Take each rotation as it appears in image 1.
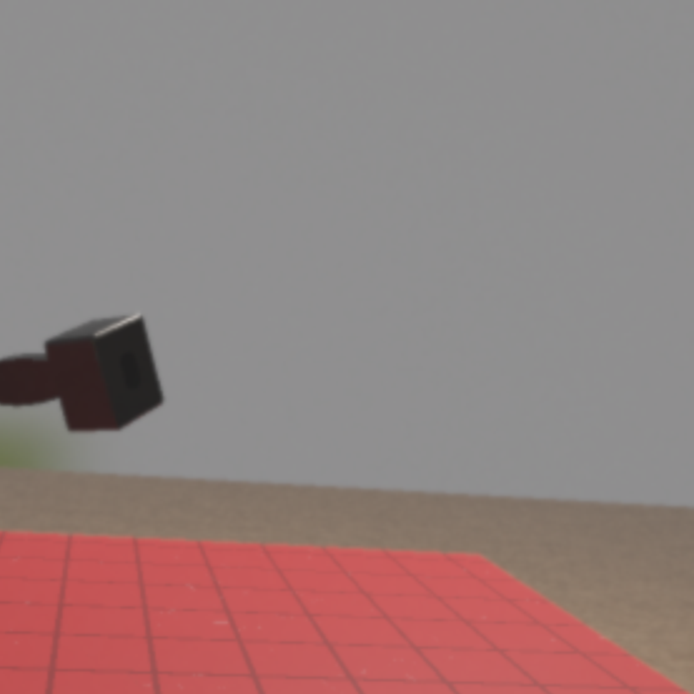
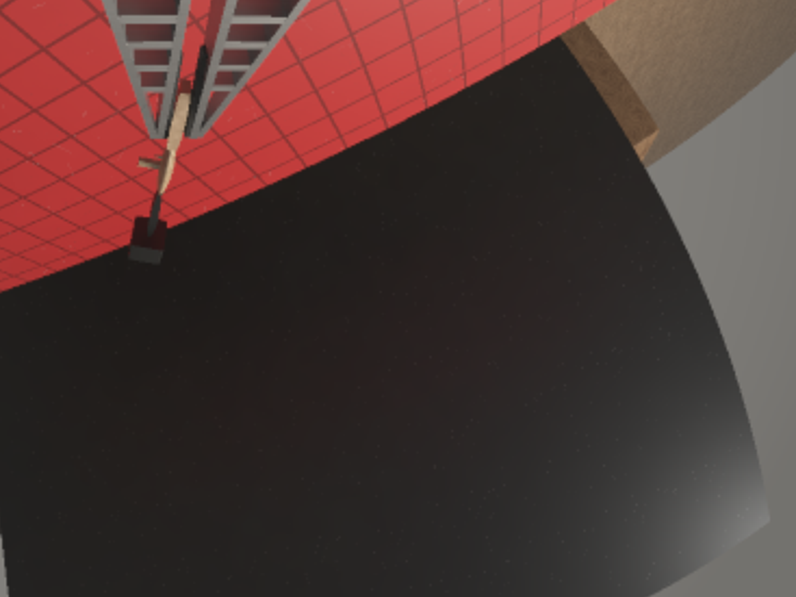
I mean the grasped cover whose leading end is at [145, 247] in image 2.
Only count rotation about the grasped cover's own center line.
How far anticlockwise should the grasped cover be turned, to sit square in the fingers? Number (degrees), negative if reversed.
-12
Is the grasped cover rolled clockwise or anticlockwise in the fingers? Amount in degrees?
12° anticlockwise
